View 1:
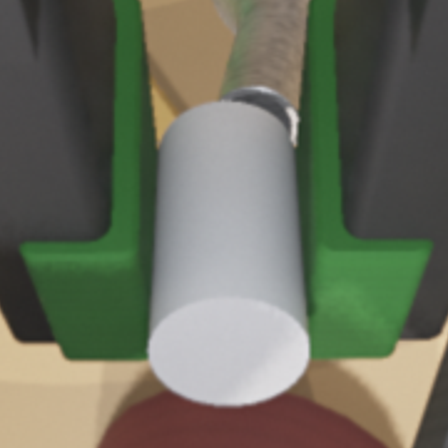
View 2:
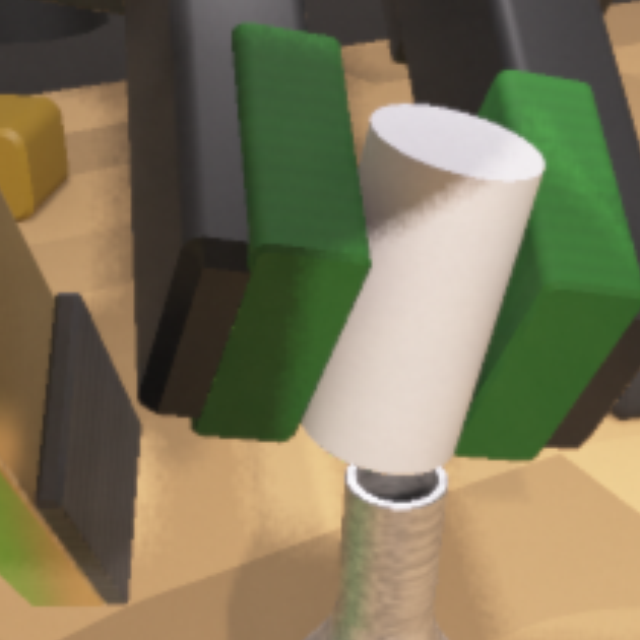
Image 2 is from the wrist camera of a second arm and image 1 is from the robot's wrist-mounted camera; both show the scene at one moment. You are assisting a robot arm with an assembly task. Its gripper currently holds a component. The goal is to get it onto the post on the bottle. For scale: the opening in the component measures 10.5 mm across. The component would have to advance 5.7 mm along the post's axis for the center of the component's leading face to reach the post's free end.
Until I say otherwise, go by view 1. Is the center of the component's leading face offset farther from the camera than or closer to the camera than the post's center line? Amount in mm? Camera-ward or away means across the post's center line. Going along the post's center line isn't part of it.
farther, 0.6 mm

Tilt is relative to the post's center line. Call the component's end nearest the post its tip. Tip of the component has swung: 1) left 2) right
1

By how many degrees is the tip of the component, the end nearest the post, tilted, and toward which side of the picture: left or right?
10° to the left

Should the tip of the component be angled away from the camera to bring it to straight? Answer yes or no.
no

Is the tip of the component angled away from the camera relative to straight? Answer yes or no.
yes

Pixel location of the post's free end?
[256, 124]

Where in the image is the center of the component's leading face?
[226, 156]

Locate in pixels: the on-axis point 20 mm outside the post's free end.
[226, 248]

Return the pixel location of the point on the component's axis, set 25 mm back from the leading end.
[228, 323]

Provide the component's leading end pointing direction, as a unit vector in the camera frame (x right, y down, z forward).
[-0.03, -0.75, 0.66]

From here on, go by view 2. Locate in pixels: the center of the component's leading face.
[376, 430]

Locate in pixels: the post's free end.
[397, 476]

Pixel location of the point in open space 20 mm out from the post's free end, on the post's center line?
[413, 293]

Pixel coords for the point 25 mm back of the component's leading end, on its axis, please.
[446, 184]

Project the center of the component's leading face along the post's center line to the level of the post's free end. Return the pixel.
[372, 479]

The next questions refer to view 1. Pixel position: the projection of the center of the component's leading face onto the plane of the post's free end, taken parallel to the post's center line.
[235, 123]
